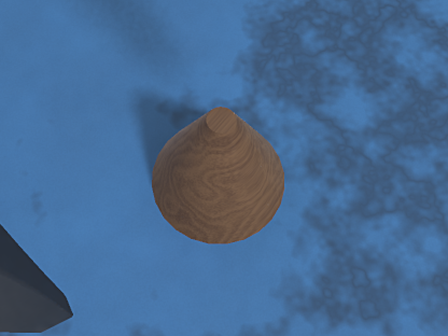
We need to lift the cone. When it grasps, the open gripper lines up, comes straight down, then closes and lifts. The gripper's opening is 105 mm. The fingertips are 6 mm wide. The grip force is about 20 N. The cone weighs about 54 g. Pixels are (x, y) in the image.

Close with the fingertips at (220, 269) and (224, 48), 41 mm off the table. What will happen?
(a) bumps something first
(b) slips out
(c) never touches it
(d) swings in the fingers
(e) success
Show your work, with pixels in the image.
Way in: clear.
The fingers overlap it by 25 mm from their tips.
Width at the pads: 31 mm
Once gripped, the pads press on it about 20° from head-on.
Weight: about 54 g
Center of mass: (219, 163), 1 mm horizontally from the middle of where it's gripped
The pads can hold that.
Answer: e
